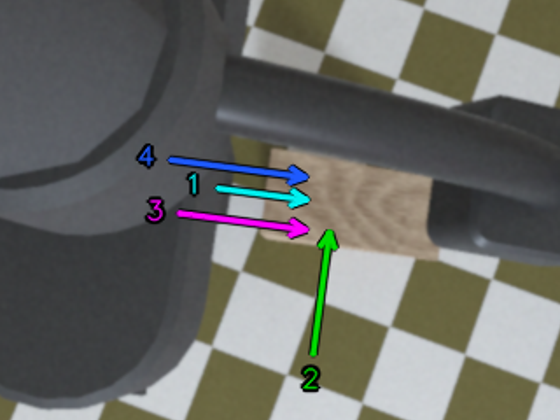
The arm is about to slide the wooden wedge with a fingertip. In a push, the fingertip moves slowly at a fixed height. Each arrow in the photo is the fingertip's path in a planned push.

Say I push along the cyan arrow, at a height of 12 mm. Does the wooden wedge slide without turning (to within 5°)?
Yes.

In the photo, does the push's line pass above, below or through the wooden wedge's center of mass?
Through it

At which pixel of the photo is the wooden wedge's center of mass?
(334, 204)

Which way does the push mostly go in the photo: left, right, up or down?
right

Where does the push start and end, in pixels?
From (218, 188) to (306, 199)
